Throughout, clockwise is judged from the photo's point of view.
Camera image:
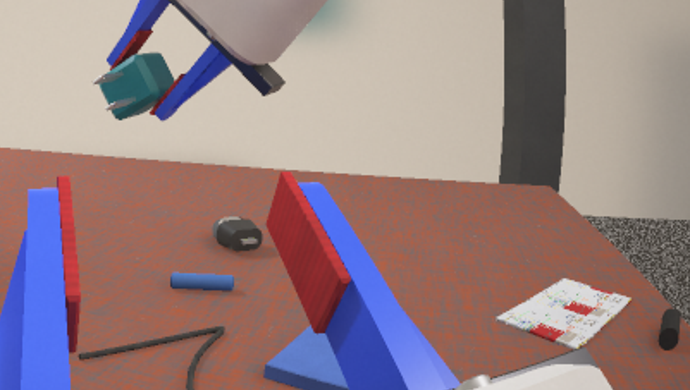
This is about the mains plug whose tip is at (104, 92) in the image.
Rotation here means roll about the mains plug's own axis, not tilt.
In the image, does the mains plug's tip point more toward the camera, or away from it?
Toward
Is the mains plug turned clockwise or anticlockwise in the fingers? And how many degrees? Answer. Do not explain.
Clockwise, 18°
